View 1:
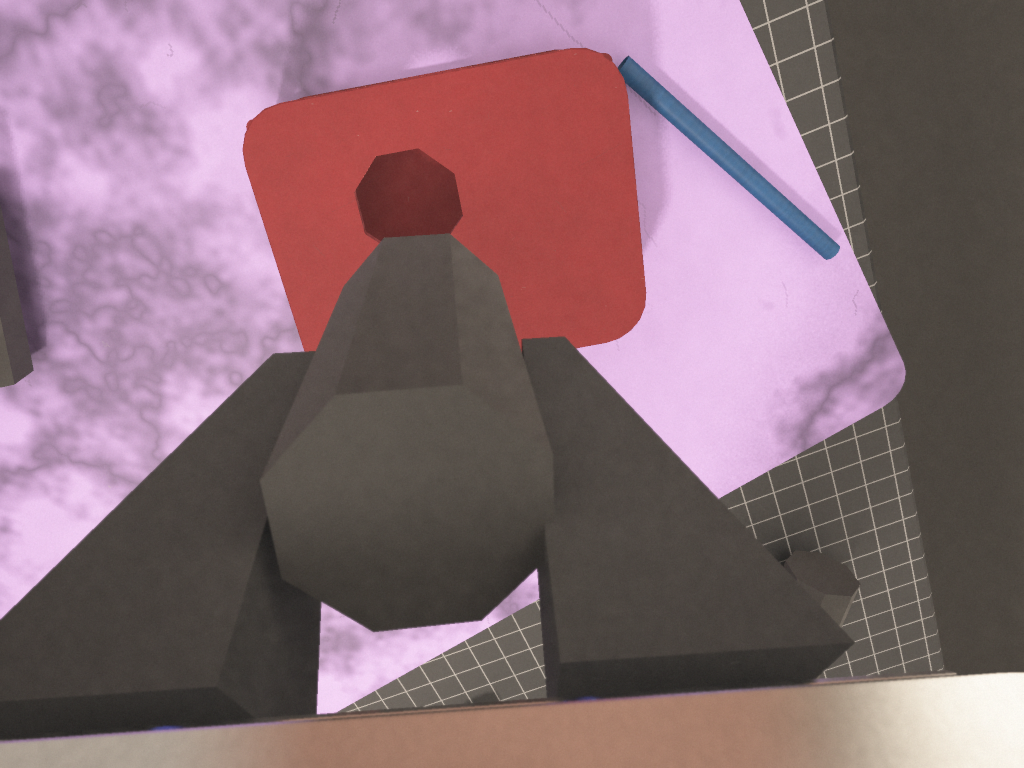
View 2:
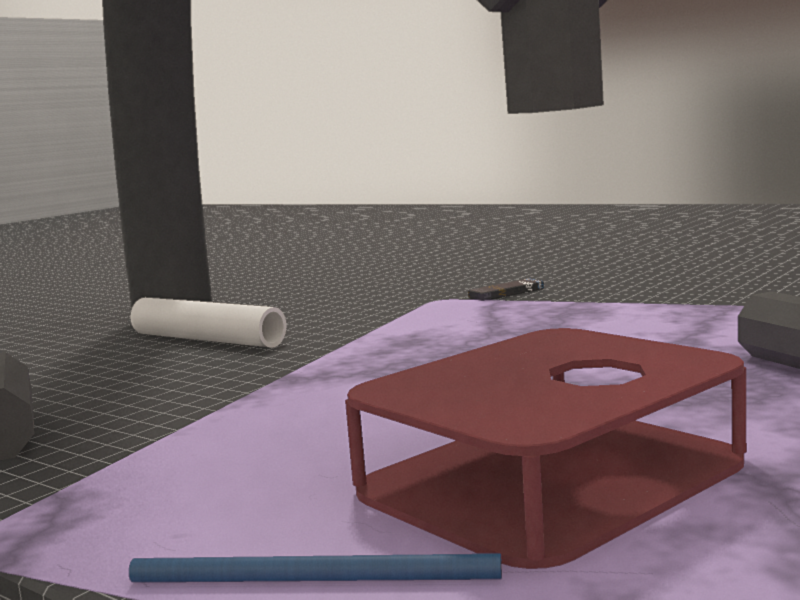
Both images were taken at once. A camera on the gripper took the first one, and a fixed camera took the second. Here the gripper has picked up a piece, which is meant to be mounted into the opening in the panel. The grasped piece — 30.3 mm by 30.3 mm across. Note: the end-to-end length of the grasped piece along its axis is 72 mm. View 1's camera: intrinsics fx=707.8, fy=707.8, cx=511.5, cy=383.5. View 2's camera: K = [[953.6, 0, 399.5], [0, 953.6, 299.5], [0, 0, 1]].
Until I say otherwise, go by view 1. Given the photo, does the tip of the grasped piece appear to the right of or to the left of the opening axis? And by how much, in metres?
0.0088 m right
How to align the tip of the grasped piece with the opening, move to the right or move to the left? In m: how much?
0.0088 m left
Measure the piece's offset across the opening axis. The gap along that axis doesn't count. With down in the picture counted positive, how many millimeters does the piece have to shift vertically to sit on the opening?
-4.6 mm
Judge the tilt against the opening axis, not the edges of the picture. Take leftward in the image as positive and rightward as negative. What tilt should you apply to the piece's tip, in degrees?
-2°
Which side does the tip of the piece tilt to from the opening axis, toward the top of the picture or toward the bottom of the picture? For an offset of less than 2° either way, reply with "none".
none
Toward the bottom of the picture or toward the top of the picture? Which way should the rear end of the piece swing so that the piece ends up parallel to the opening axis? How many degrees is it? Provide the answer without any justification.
1° down
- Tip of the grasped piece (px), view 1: (424, 311)
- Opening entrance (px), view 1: (409, 204)
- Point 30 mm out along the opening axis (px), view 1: (401, 224)
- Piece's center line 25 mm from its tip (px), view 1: (422, 356)
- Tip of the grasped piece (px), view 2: (556, 108)
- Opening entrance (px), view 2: (596, 371)
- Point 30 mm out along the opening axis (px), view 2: (593, 286)
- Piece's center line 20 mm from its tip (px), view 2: (552, 45)
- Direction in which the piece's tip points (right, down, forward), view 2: [0.10, 0.97, 0.23]
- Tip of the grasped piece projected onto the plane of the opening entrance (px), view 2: (567, 374)
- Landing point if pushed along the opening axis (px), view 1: (438, 218)
